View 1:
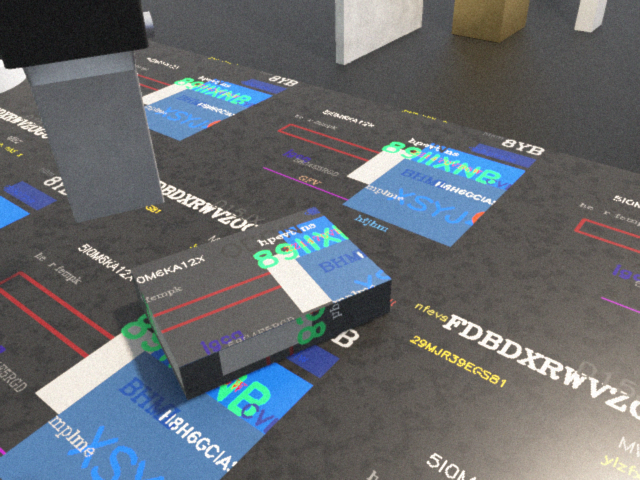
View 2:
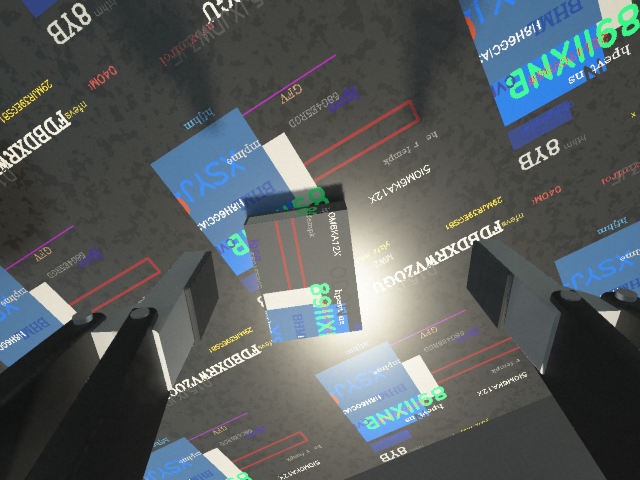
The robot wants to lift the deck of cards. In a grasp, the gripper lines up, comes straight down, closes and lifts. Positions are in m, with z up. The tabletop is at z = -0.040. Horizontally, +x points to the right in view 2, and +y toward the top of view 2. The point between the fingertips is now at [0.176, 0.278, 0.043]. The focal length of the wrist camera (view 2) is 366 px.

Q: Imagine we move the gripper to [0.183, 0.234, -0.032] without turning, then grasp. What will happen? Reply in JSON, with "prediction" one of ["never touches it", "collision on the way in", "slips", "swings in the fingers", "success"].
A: {"prediction": "collision on the way in"}
